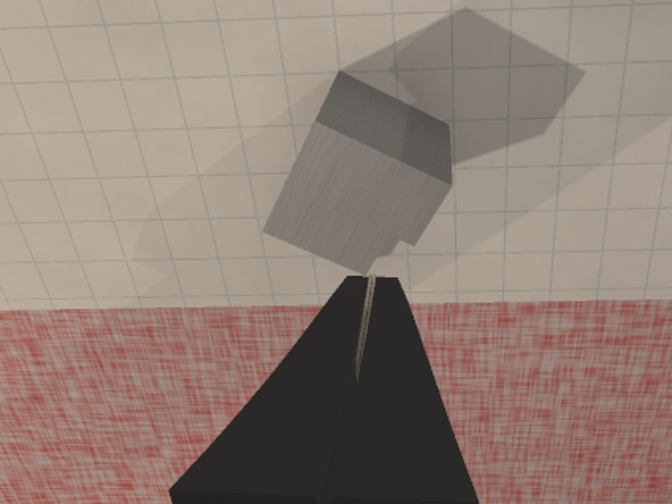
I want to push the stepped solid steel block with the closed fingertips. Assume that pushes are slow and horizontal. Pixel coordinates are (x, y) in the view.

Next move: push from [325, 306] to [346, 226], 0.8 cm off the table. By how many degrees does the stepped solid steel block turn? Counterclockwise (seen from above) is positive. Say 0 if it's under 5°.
0
